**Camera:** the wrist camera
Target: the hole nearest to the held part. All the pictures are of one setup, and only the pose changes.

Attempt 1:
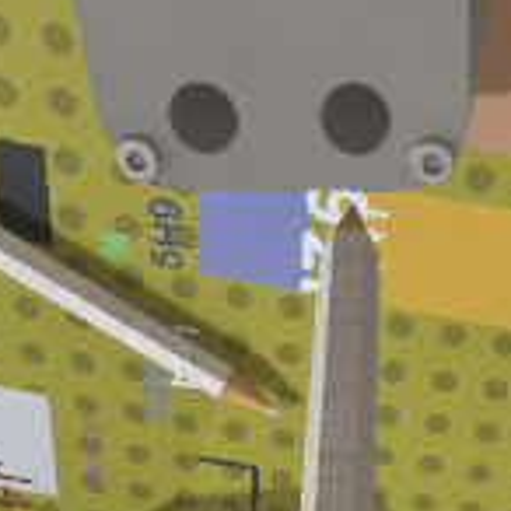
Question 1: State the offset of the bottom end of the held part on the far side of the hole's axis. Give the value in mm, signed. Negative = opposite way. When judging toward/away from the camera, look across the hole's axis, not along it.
-0.9
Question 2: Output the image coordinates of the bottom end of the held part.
(352, 205)
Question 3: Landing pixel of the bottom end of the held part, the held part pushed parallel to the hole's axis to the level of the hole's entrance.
(374, 120)
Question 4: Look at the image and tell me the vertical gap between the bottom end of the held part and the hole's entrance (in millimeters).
25.3 mm

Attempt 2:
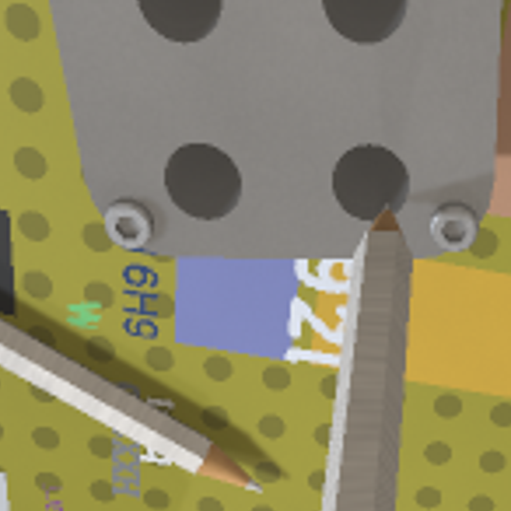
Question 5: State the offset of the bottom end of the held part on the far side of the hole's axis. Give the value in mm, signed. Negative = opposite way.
+1.9
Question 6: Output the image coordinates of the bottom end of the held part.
(388, 207)
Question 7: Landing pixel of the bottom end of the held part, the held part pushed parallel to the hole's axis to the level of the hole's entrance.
(388, 199)
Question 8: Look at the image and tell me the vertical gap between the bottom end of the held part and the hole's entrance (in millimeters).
2.2 mm

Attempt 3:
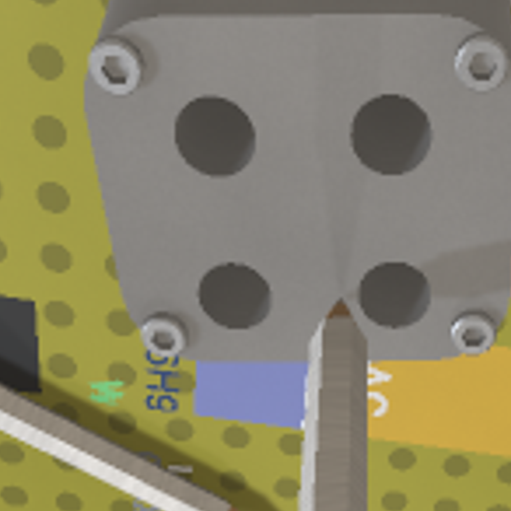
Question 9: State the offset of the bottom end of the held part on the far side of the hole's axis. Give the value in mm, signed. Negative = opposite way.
+0.7
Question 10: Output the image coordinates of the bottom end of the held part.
(340, 300)
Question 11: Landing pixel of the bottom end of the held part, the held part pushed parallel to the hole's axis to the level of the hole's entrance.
(340, 297)
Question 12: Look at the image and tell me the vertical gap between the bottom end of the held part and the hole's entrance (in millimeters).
0.8 mm

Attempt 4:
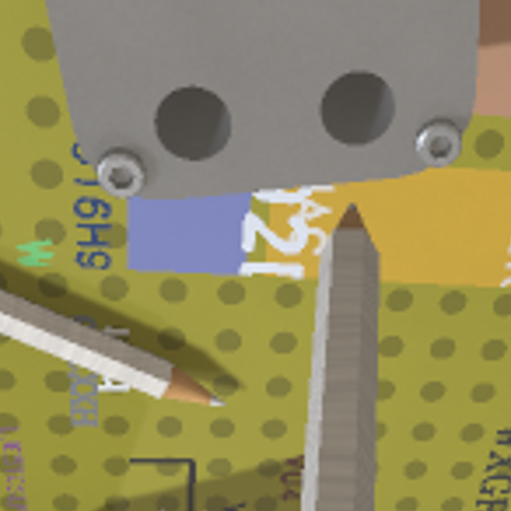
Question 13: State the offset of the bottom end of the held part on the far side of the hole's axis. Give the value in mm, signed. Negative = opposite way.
+3.9
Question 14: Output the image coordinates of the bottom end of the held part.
(352, 205)
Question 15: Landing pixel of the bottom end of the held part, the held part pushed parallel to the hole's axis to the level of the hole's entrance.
(336, 141)
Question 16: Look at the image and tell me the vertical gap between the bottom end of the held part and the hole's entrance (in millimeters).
15.8 mm

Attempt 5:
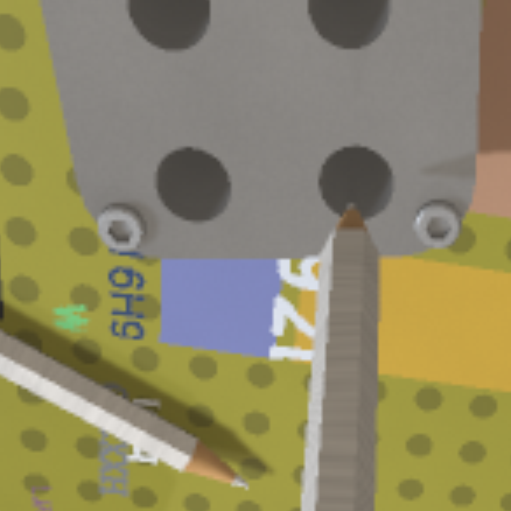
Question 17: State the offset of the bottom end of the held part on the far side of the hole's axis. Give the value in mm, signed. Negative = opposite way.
-0.9
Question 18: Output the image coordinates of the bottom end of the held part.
(352, 205)
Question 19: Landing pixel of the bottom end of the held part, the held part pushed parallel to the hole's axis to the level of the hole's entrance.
(354, 177)
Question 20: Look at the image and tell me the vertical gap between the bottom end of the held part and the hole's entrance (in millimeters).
8.3 mm

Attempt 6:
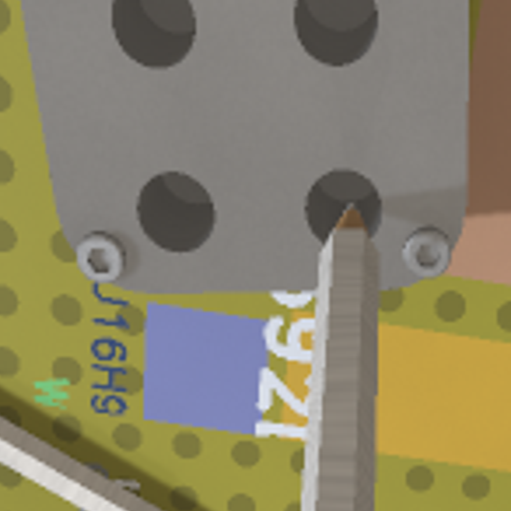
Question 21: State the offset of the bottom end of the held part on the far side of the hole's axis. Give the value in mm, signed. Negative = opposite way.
-1.0
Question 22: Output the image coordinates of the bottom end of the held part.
(352, 205)
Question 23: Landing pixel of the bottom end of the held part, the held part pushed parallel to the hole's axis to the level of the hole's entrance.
(352, 204)
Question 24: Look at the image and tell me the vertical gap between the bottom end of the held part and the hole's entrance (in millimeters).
0.7 mm
